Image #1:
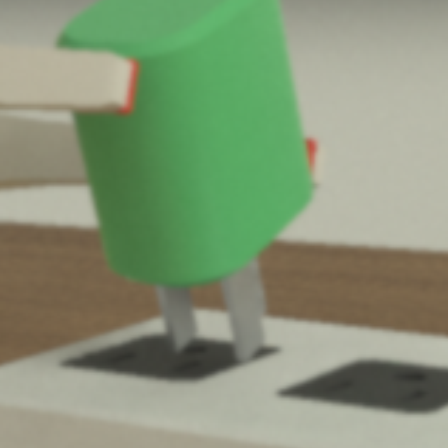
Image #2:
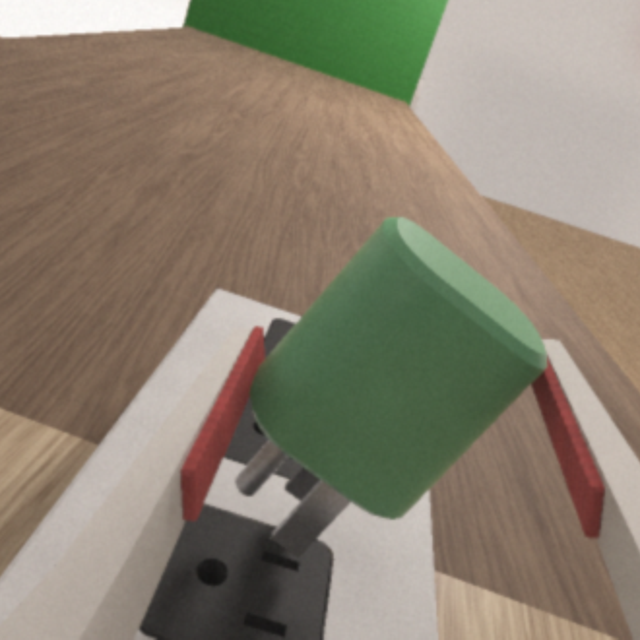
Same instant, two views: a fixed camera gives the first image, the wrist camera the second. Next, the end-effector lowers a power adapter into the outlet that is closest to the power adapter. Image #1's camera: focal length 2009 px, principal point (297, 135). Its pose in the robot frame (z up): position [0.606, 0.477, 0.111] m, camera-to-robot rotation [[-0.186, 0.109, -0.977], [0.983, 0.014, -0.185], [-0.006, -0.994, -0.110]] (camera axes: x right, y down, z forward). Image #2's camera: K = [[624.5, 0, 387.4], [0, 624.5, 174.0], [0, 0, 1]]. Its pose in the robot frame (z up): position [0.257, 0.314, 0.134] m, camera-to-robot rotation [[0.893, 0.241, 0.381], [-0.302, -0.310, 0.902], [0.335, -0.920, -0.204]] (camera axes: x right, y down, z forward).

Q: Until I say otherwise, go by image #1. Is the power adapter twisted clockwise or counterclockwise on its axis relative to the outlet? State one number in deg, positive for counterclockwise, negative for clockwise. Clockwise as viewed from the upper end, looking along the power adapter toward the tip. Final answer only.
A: 0
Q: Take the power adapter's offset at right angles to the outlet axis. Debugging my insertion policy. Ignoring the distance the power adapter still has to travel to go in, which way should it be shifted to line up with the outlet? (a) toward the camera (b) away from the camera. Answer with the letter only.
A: b
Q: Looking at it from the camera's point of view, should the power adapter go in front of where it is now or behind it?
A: behind
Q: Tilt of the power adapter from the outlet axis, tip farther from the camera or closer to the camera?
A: farther
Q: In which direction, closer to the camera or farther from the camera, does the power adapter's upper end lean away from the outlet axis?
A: closer
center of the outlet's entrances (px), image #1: (171, 356)
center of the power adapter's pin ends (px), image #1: (234, 331)
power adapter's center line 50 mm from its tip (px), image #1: (174, 47)
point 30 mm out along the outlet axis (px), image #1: (169, 175)
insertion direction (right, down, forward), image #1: [0.01, 0.99, 0.11]
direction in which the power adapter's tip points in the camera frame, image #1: [0.17, 0.90, 0.40]
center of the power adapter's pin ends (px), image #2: (268, 504)
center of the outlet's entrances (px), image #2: (245, 582)
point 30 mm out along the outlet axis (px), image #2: (298, 436)
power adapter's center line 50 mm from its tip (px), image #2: (441, 315)
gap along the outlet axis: 5 mm
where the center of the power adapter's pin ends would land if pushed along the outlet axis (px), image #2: (260, 527)
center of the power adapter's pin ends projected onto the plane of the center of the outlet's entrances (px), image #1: (234, 364)
